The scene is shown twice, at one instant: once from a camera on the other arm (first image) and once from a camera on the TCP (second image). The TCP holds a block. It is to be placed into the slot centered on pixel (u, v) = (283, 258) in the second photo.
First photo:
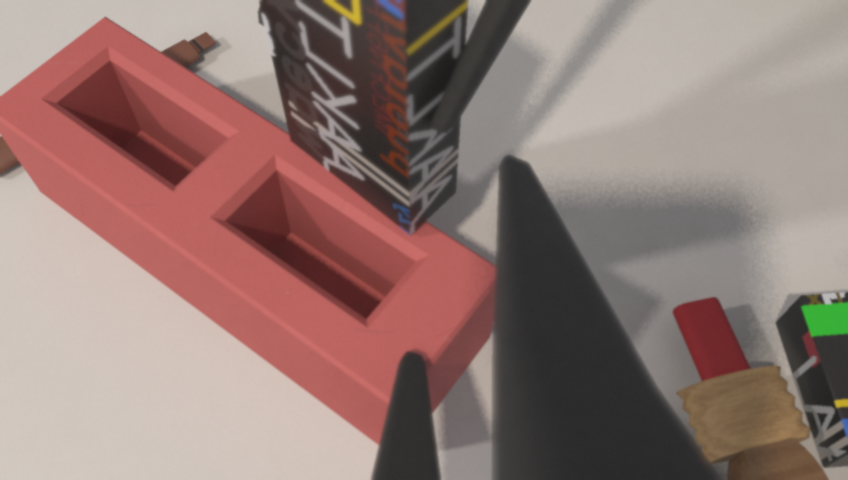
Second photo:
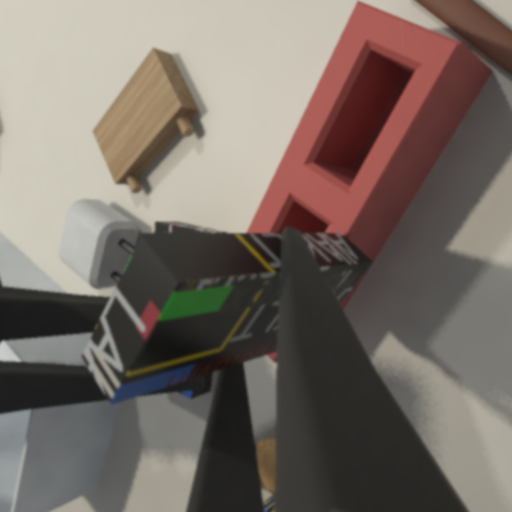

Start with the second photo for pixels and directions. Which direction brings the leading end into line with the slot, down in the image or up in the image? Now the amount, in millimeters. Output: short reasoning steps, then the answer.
Leading end at (325, 288), slot at (283, 258)
Gap along the axis ≈ 0.8 mm
Pushed straight in, it lands at (327, 288)
Its miss has a component of 36.2 px down in the image
Scale that way ≈ 3.0 px/mm
Offset = 36.2 / 3.0 = 12.1 mm
Answer: Up, 12.1 mm

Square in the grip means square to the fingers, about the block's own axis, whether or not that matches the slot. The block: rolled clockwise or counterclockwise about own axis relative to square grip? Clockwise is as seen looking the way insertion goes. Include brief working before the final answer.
Across its leading end, its midline runs from (312, 275) to (339, 302)
Square in the fingers, that would run from (311, 276) to (341, 300)
So it's rolled about 6° clockwise
Answer: Clockwise

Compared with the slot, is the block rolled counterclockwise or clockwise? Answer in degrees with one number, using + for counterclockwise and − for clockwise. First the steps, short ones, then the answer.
Across its leading end, its midline runs from (312, 275) to (339, 302)
Matched to the slot, that would run from (311, 276) to (341, 300)
So it's rolled about 6° clockwise
Answer: -6

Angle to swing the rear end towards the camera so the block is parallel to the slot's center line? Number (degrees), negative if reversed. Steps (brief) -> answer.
If it were straight, the block would be seen about 31° from end-on
It's seen about 30° from end-on
Its rear end leans 31 - 30 = 1° towards the camera, so its leading end points away from the camera
Answer: -1

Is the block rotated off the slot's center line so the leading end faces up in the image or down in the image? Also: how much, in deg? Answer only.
Down, 1 deg

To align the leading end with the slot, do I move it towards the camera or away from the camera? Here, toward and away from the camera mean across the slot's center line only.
Away

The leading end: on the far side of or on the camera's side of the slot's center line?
Camera's side
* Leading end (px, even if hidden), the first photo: (371, 167)
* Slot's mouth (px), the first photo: (318, 236)
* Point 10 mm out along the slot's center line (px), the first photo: (313, 209)
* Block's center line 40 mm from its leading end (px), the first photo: (359, 28)
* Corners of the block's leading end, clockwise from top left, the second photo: (342, 234), (372, 261), (310, 339), (285, 312)
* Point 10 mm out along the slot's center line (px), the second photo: (266, 260)
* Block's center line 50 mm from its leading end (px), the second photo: (223, 306)
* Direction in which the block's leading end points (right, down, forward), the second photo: [0.64, -0.06, 0.77]
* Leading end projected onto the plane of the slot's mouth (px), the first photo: (371, 169)
